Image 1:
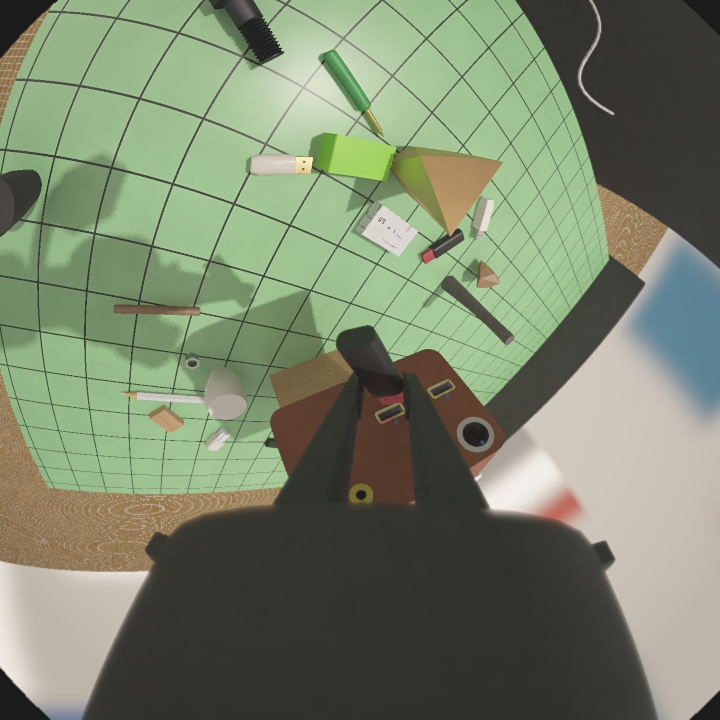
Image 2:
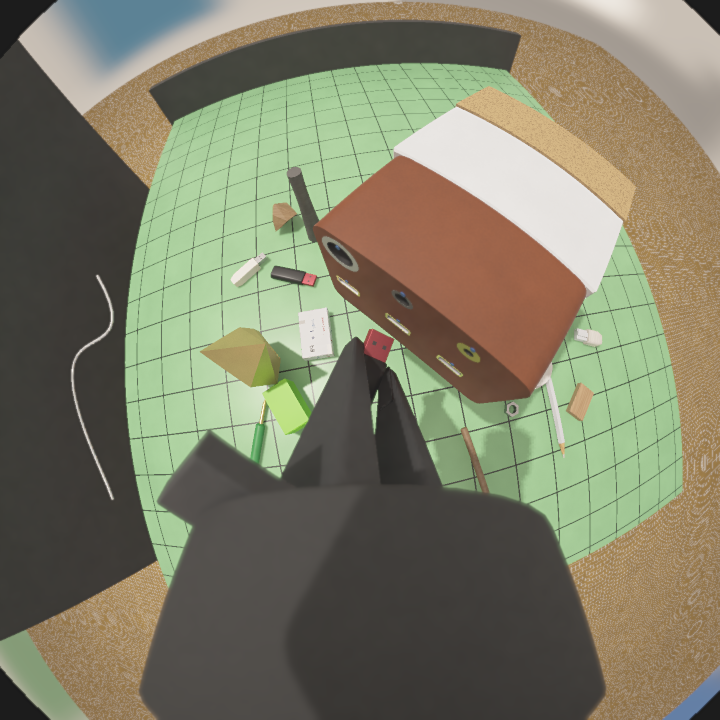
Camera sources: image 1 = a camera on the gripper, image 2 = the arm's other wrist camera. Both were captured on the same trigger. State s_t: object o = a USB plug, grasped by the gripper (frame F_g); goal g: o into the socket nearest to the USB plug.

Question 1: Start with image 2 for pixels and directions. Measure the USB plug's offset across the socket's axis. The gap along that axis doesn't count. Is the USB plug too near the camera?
No

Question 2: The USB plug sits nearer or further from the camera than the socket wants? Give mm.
Further, 2 mm.

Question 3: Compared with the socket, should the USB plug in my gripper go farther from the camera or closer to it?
It should go closer to the camera.

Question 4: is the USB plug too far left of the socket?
yes

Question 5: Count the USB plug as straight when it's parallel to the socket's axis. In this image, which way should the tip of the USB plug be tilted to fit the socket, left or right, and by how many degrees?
Right, 19 degrees

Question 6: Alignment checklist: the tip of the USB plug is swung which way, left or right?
left
